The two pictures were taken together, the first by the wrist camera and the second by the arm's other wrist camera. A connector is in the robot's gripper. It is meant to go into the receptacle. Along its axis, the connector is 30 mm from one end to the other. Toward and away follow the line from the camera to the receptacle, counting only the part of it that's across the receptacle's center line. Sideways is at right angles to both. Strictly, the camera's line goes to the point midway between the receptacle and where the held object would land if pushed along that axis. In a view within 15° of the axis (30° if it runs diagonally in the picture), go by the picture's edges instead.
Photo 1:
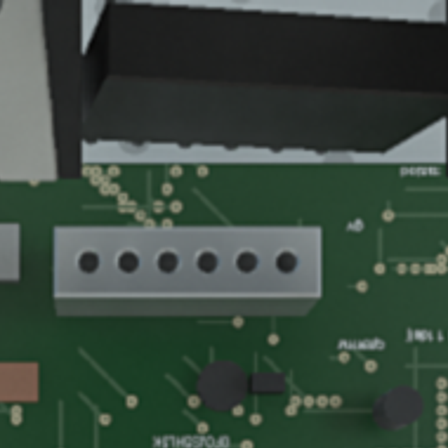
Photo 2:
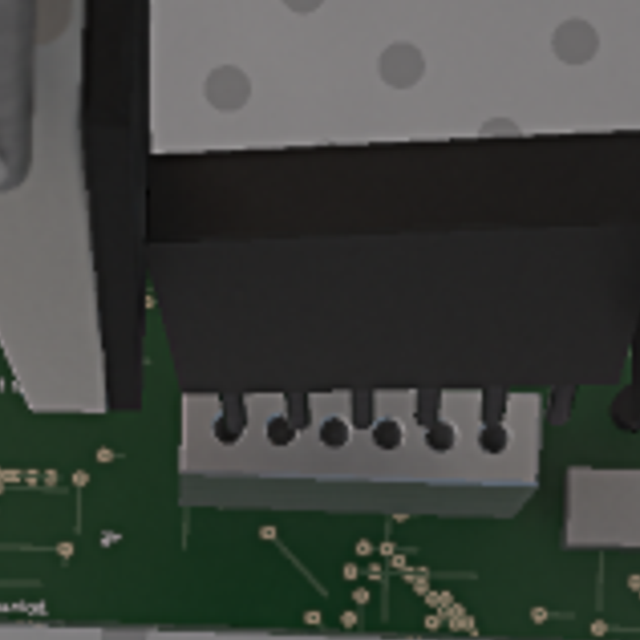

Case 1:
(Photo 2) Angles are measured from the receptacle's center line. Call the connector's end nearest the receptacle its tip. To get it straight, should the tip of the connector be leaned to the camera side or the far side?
Lean it 4° to the far side.

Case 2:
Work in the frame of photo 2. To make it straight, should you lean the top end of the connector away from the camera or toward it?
toward

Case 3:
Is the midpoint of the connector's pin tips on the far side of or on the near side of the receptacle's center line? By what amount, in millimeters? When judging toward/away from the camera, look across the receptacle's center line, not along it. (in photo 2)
near side, 6 mm

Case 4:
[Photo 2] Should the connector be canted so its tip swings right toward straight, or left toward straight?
Left

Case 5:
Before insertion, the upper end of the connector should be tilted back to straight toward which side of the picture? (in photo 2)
Right
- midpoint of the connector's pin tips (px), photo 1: [207, 140]
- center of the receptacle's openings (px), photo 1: [187, 261]
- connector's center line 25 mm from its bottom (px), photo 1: [279, 68]
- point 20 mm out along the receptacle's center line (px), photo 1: [202, 212]
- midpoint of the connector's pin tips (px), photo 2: [394, 417]
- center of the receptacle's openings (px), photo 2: [361, 432]
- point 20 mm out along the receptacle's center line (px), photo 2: [393, 350]
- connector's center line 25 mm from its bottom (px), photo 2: [399, 231]
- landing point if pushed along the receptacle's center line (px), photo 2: [356, 502]
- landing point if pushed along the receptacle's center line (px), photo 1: [189, 209]
